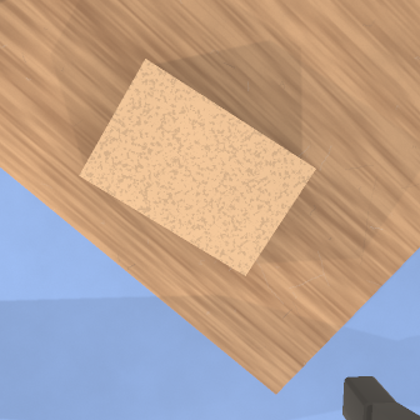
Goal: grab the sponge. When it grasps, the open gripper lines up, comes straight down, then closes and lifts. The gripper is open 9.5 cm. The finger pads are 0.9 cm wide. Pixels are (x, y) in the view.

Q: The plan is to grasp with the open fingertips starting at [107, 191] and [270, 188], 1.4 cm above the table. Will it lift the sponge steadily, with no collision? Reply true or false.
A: false
